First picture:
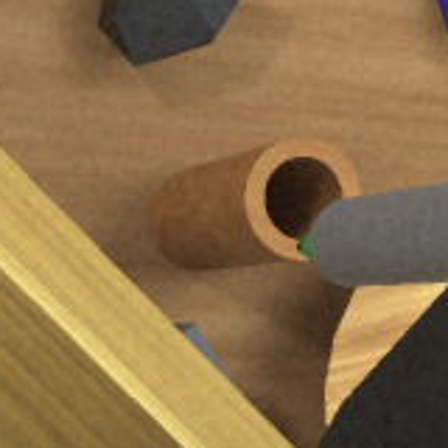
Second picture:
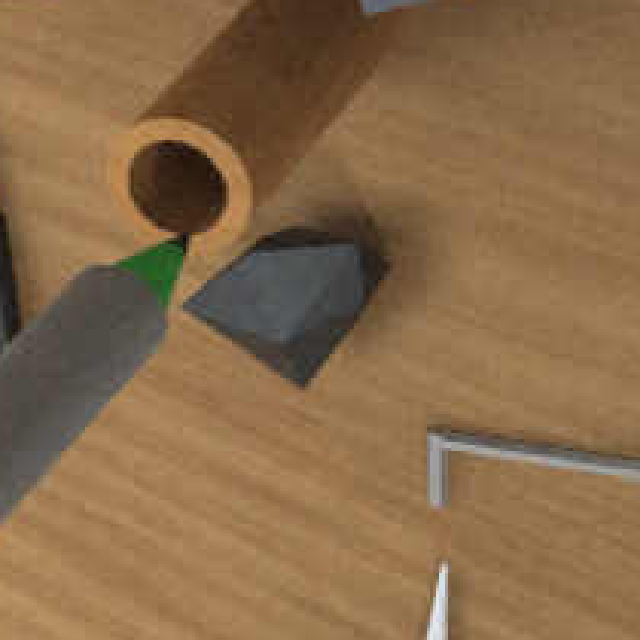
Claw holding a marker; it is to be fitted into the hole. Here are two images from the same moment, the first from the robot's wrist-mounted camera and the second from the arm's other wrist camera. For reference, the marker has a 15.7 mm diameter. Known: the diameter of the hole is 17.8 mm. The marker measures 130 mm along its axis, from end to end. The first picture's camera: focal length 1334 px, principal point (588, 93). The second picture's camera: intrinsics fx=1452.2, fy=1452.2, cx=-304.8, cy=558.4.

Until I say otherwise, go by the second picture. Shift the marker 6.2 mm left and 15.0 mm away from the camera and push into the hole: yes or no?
Yes. It's already straight, so go ahead.
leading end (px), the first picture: (300, 247)
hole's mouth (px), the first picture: (304, 198)
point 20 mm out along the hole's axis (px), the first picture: (345, 190)
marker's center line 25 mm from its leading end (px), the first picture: (361, 241)
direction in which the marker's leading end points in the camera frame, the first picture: [-0.60, 0.13, 0.79]
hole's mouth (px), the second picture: (176, 188)
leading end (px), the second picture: (186, 237)
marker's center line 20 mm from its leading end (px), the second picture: (119, 308)
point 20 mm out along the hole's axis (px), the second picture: (119, 252)
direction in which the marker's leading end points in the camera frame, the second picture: [0.64, -0.62, 0.46]
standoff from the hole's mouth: 24.7 mm
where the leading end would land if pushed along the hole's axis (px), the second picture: (257, 154)
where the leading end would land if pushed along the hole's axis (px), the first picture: (251, 253)
